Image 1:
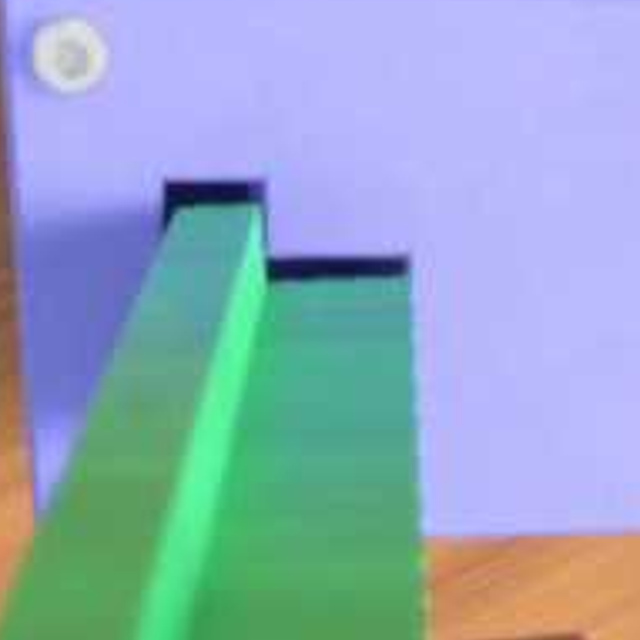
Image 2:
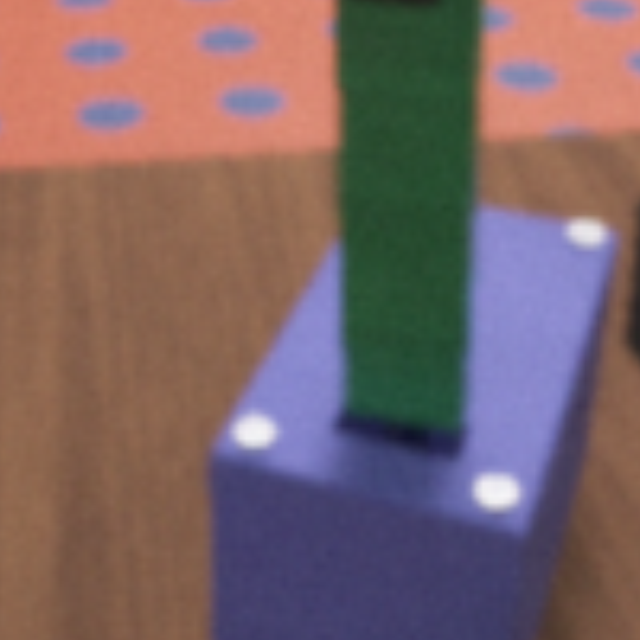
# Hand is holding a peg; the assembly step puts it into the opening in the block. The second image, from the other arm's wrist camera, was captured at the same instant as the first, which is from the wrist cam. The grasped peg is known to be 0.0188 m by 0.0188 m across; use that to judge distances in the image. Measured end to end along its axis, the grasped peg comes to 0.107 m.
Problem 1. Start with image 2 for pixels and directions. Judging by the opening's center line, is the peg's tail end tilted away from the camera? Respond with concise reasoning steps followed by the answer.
Tip at (413, 384)
50 mm back along its center line: (417, 127)
If it were straight, that would be at (432, 108)
The difference has a component of 18.2 px toward the camera
At about 3.37 px/mm, that's 18.2 / 3.37 = 5.4 mm
Its tail end leans asin(5.4 / 50) = 6° that way, so its tip points away from the camera
Answer: No

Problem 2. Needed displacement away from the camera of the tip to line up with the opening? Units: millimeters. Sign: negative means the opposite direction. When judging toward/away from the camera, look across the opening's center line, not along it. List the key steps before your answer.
Image 2: tip at (413, 384), opening at (411, 404)
Image 1: tip at (301, 311), opening at (287, 300)
Let g be the gap along the axis, d the offset away from image 2's camera, and s the offset to the right in image 2
s ≈ 0.2 mm
In image 2 it looks 3.2 mm out along the axis: 0.78 g + 0.63 d = 3.2
In image 1 it looks 1.0 mm across the axis (right is positive): 1.0 d = 1.0
Solving: g = 3.3 mm, d = 1.0 mm
Answer: -1.0

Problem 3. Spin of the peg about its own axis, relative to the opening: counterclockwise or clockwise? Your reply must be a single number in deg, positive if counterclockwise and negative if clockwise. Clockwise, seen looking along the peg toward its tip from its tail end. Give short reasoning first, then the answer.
Across its tip, its midline runs from (362, 375) to (466, 393)
Matched to the opening, that would run from (363, 373) to (465, 395)
So it's rolled about 4° counterclockwise
Answer: 4

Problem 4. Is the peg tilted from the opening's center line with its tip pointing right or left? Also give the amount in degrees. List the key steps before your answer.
Tip at (413, 384)
50 mm back along its center line: (417, 127)
If it were straight, that would be at (432, 108)
The difference has a component of 13.7 px left
At about 7.14 px/mm, that's 13.7 / 7.14 = 1.9 mm
Its tail end leans asin(1.9 / 50) = 2° that way, so its tip points right
Answer: 2° right
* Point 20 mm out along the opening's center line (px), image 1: (304, 371)
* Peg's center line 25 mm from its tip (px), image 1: (288, 402)
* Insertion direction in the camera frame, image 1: [-0.17, -0.40, 0.90]
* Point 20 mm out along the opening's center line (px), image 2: (418, 302)
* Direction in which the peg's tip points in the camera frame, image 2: [0.08, 0.80, 0.60]
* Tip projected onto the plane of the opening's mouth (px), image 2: (412, 400)
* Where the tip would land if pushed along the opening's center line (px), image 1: (299, 300)

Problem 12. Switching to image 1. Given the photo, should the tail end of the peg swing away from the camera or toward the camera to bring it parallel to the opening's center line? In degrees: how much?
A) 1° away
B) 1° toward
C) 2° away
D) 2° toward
C

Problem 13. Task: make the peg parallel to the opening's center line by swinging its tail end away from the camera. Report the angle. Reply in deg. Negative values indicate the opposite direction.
2
